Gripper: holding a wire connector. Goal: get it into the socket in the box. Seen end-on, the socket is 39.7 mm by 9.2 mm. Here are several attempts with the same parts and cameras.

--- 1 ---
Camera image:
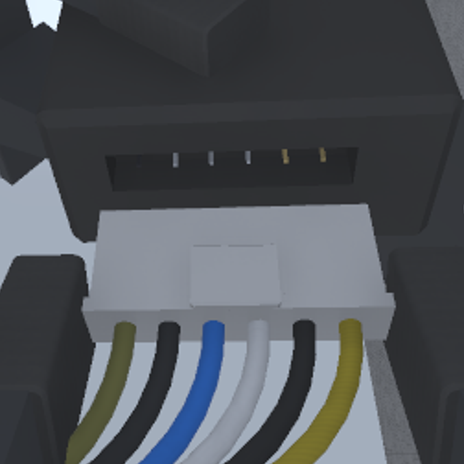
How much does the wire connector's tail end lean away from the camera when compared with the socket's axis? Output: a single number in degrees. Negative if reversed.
0.0

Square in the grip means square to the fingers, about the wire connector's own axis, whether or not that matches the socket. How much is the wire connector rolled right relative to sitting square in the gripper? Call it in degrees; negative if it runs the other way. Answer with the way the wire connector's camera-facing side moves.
0.0

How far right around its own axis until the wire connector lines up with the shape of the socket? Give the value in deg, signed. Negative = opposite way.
0.0
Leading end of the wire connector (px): (232, 223)
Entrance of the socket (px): (230, 170)
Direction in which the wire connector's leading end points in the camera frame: [0.03, -0.71, 0.70]
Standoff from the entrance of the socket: 10.4 mm

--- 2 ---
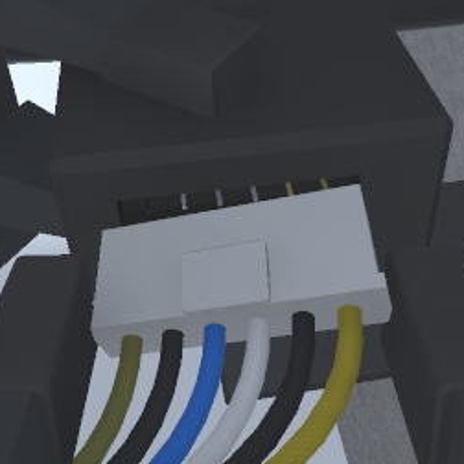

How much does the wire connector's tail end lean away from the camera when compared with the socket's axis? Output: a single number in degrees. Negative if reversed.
7.8

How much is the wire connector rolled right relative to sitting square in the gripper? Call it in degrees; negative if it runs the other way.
-14.4

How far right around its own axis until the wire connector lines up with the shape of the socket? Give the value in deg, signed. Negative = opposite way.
14.4
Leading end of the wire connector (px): (232, 223)
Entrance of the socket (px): (239, 208)
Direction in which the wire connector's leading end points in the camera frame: [0.03, -0.71, 0.70]
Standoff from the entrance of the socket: 8.6 mm

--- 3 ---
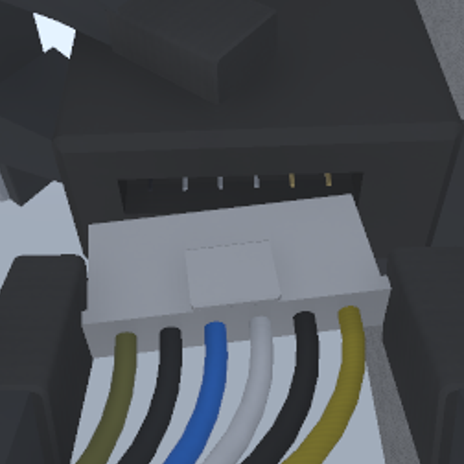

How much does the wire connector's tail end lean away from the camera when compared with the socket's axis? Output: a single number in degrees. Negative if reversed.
-0.6

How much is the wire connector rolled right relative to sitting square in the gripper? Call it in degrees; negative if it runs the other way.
0.0

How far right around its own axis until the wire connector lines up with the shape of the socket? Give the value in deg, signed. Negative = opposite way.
0.0
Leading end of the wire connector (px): (220, 225)
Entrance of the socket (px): (239, 194)
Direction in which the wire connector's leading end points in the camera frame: [-0.08, -0.67, 0.73]
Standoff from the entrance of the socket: 10.1 mm

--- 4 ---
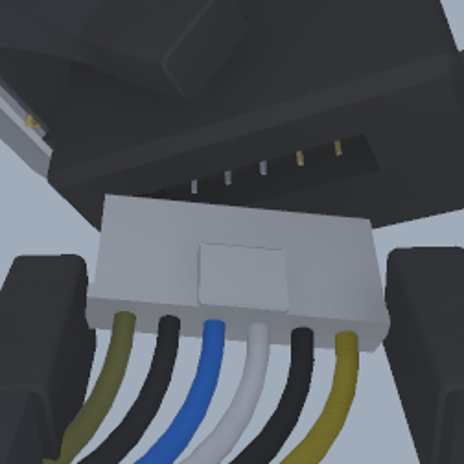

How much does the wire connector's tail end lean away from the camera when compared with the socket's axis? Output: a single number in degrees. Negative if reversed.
-0.1

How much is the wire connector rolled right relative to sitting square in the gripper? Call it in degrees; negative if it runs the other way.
11.0

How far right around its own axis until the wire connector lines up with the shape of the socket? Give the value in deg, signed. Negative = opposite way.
-33.2
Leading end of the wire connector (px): (233, 221)
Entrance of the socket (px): (246, 186)
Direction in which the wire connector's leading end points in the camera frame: [0.04, -0.73, 0.68]
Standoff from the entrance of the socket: 6.0 mm

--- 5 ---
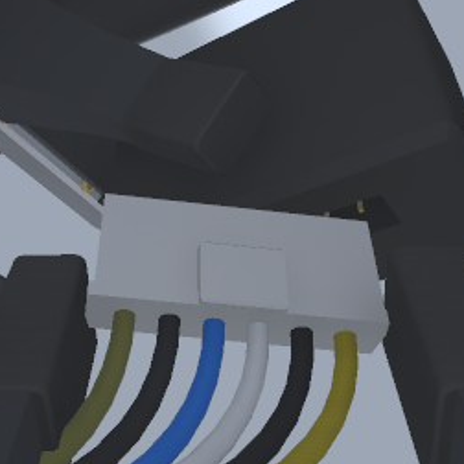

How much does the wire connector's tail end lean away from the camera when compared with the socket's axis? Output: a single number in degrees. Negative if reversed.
0.1

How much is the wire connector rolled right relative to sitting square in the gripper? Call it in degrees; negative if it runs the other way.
12.6

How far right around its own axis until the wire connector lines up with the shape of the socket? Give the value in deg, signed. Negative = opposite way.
-41.6
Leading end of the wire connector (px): (232, 223)
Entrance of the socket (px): (280, 245)
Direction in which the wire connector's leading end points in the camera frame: [0.03, -0.71, 0.70]
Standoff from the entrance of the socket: 6.5 mm

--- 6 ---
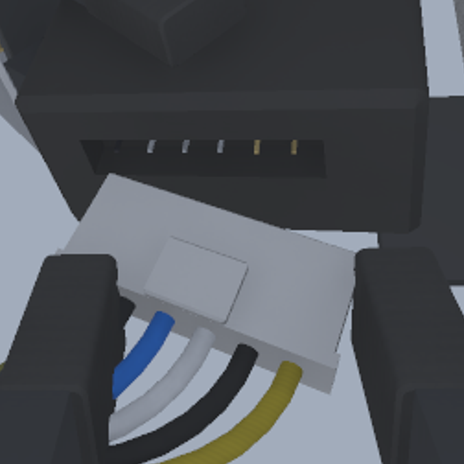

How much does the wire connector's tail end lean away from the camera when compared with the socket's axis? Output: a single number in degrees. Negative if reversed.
4.4

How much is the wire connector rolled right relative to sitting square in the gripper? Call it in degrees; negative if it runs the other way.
-0.1

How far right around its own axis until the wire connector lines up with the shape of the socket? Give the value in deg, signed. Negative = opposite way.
-7.8
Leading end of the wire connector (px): (229, 225)
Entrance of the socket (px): (200, 158)
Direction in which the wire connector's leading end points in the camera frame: [0.41, -0.71, 0.57]
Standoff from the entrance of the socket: 12.5 mm

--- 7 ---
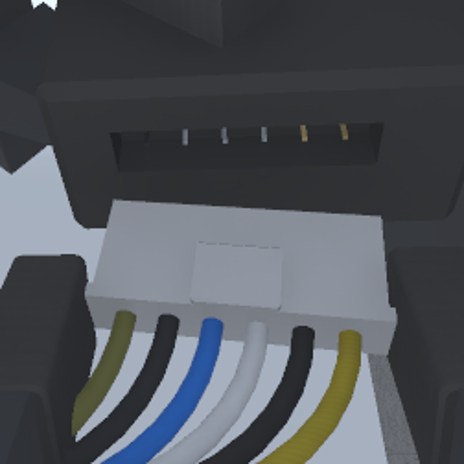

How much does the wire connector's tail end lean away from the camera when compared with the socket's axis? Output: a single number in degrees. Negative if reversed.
-0.8

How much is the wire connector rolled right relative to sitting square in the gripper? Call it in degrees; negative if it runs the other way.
0.0

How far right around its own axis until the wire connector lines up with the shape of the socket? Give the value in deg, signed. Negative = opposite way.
0.0
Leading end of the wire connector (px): (243, 223)
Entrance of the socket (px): (245, 148)
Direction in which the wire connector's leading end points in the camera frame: [0.14, -0.70, 0.70]
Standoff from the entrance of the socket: 7.6 mm

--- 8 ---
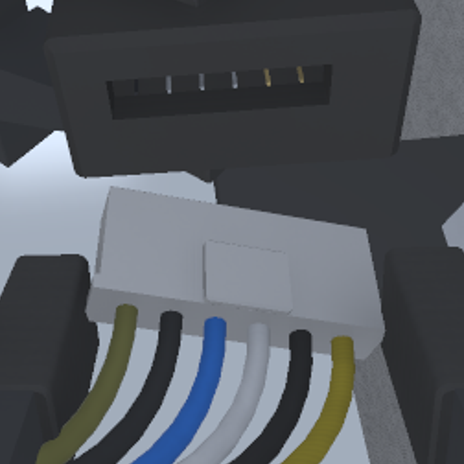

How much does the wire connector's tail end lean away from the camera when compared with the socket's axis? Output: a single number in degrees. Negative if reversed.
4.0

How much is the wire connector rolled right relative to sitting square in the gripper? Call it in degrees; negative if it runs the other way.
18.0

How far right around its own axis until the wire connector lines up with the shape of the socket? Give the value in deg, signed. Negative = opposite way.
-18.0
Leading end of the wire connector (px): (232, 223)
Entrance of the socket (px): (219, 92)
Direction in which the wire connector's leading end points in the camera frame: [0.03, -0.71, 0.70]
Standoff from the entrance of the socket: 28.0 mm
